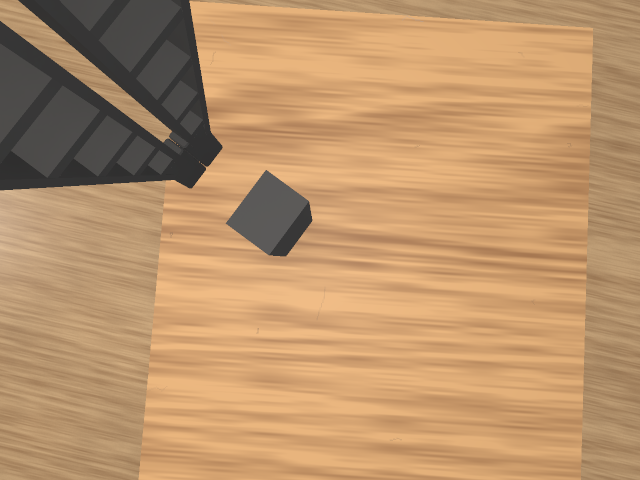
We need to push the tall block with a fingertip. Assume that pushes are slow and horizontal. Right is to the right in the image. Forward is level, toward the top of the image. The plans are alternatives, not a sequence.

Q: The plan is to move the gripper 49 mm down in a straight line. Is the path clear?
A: Yes.

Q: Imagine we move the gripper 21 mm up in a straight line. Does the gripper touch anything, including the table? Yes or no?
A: No

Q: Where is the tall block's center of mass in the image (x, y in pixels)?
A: (278, 221)

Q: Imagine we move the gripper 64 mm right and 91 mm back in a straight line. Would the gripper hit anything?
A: Yes.

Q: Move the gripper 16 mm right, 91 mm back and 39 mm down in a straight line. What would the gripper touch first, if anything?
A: The tall block

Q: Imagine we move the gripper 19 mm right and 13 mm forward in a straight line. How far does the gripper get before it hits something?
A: All the way
